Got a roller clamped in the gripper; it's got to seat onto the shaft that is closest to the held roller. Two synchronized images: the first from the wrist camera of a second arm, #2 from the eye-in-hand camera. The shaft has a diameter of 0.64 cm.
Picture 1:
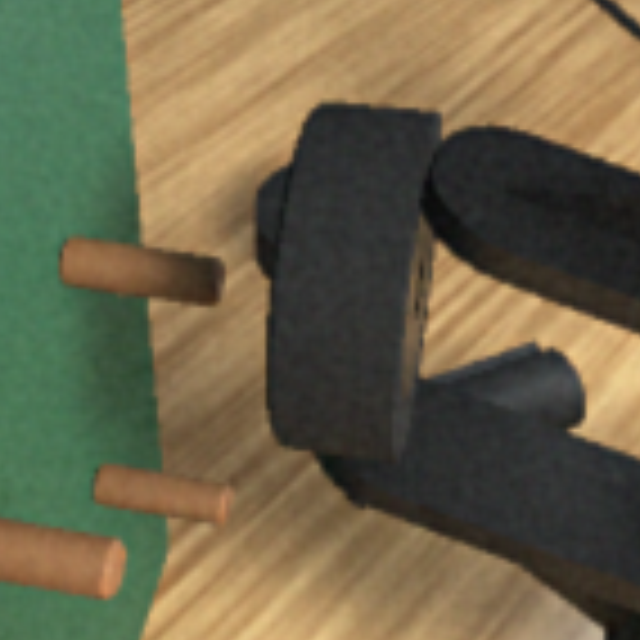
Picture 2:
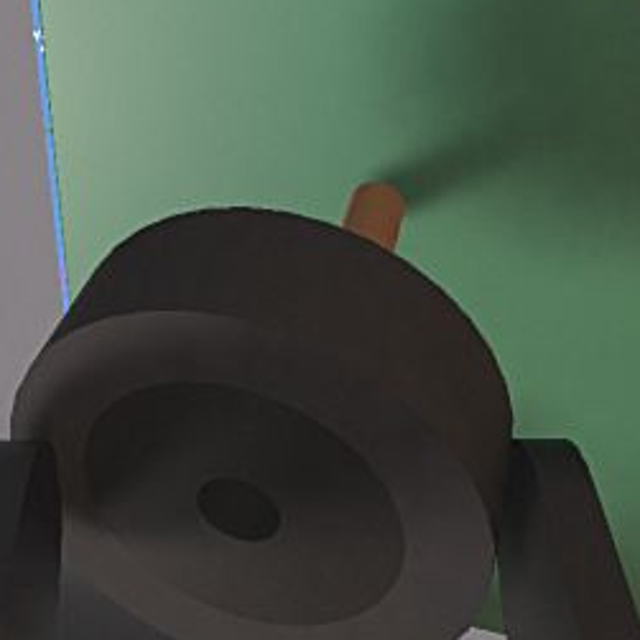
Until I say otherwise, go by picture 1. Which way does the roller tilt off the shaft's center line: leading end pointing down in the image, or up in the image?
down

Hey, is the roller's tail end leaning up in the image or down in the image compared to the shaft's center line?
up

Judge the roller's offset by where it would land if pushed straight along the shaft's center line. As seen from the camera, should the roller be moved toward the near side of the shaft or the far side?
far

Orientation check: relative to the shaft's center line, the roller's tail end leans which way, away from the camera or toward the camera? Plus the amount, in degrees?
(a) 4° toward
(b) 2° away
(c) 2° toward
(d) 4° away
c
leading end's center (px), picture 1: [301, 275]
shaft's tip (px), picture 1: [220, 283]
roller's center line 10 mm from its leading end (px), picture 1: [383, 284]
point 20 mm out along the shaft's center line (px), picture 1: [380, 306]
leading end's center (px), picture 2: [286, 387]
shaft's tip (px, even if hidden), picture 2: [344, 318]
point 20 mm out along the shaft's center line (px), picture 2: [299, 475]
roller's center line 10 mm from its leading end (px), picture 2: [254, 469]
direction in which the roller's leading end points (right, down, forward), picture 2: [0.29, -0.46, 0.84]
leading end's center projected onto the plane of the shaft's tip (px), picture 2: [310, 314]
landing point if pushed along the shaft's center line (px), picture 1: [219, 263]

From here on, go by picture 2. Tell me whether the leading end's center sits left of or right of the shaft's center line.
left

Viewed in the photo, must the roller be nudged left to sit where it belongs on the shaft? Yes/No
No
